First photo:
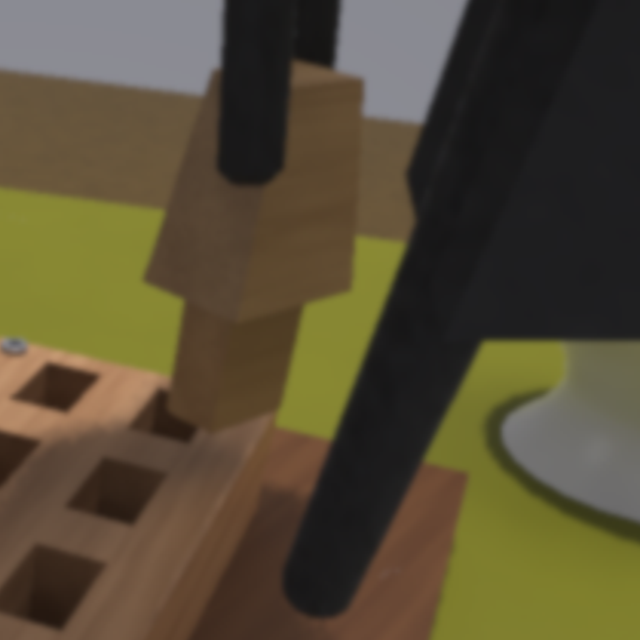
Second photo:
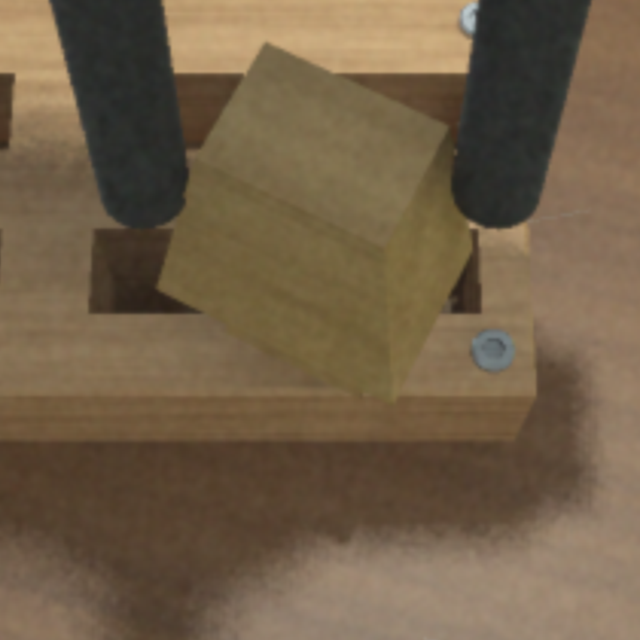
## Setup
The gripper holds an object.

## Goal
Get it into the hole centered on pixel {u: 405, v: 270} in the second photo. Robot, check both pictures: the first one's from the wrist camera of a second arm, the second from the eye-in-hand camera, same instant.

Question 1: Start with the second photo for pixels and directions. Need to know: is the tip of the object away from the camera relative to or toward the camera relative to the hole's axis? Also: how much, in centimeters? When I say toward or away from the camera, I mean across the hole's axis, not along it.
toward, 1.24 cm

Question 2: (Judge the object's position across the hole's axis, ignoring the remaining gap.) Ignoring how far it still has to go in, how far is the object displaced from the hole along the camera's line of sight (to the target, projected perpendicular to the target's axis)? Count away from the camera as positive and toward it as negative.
-12.4 mm

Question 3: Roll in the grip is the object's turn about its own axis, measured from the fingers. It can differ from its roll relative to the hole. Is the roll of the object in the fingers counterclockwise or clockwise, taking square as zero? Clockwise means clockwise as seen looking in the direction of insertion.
clockwise

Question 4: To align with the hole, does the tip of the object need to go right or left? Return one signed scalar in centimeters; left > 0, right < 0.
-1.11

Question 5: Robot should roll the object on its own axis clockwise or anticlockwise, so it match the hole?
anticlockwise

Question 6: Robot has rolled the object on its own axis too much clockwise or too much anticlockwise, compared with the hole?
clockwise

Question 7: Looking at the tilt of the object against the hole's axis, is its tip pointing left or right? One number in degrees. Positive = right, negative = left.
-1.3
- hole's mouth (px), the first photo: (172, 414)
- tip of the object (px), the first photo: (223, 411)
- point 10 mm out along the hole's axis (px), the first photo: (181, 363)
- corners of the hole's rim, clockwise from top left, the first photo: (158, 387), (217, 401), (188, 443), (126, 428)
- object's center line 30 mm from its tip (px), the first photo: (258, 231)
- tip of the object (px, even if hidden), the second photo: (312, 332)
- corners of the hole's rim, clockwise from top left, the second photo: (331, 228), (478, 228), (481, 313), (331, 313)
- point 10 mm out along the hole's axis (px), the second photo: (410, 241)
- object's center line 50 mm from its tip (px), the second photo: (322, 153)
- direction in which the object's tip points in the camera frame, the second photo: [-0.02, 0.35, 0.94]
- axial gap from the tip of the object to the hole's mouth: 0.87 cm
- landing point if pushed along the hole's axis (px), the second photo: (312, 354)
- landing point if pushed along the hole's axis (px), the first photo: (214, 457)

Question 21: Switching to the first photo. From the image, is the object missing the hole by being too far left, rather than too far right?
No

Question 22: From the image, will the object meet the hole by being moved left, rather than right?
Yes
